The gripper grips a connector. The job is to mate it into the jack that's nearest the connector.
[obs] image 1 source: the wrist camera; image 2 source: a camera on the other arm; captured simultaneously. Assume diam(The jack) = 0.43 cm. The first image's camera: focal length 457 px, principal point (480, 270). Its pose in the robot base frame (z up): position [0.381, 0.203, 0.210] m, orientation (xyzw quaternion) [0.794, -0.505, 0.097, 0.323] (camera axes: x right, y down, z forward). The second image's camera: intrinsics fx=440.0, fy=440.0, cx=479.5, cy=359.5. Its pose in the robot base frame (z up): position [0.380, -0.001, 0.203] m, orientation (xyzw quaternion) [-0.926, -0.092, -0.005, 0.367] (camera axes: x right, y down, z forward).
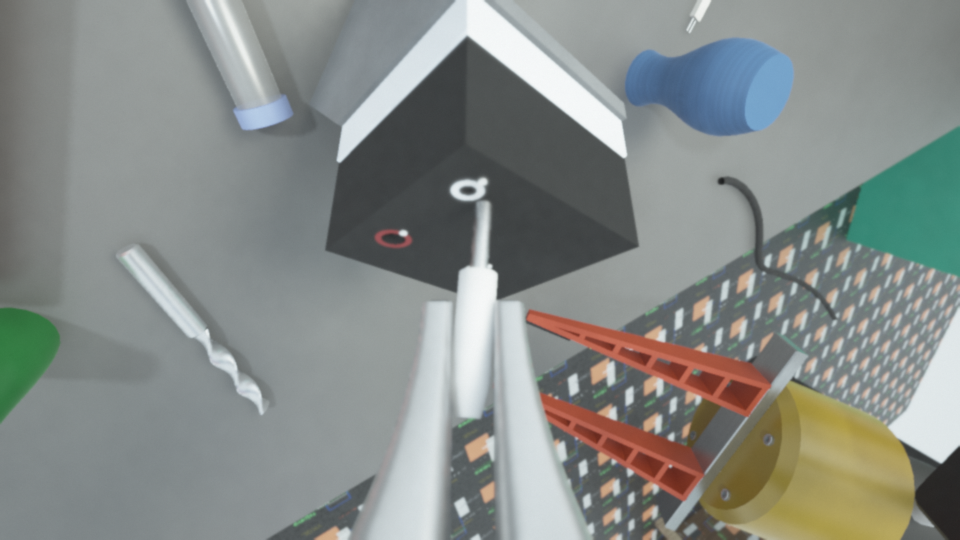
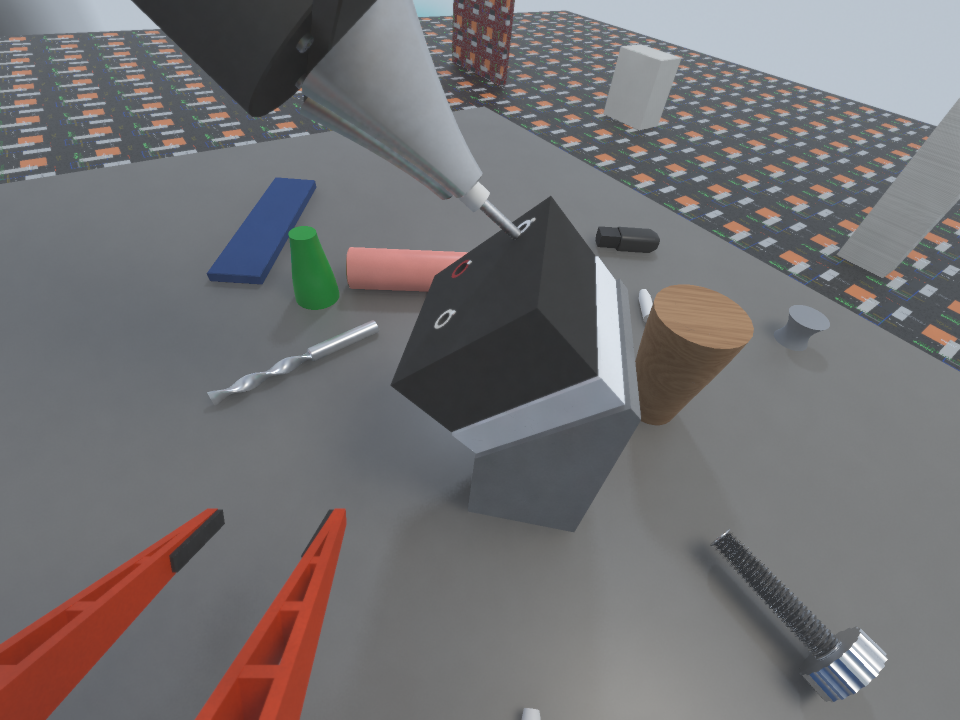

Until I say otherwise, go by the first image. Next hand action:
Swing the connector's tail end 4 degrees right and 6 degrees towards the camera, pivoting on its tip. Move the connector 4 mm left and 4 mm towards the camera. Then slide it straight in.
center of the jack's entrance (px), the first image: (467, 190)
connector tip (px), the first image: (483, 202)
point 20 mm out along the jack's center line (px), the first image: (466, 269)
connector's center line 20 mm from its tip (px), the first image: (477, 282)
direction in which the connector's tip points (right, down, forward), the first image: [0.07, -0.94, 0.32]
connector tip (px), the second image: (518, 236)
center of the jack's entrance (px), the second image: (522, 227)
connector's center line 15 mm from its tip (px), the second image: (487, 208)
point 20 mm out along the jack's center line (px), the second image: (487, 184)
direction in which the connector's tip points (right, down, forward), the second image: [0.74, 0.54, 0.41]
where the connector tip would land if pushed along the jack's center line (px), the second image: (518, 237)
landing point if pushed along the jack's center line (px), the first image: (483, 201)
